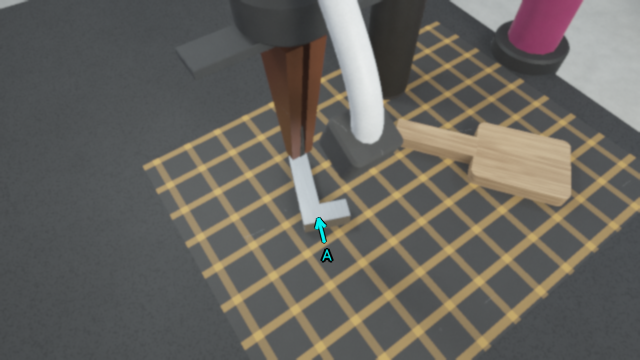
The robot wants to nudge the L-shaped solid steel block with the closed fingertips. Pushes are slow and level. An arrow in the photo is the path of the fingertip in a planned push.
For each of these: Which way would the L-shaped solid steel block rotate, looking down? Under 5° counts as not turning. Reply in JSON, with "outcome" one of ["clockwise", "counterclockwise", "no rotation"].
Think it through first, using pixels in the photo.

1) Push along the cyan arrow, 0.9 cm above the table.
Center of mass: (312, 196)
Path: (324, 241) to (318, 219)
Looking along the push, its line passes 0.1 cm right of the center of mass.
That leaves almost no lever to turn it.
Answer: {"outcome": "no rotation"}
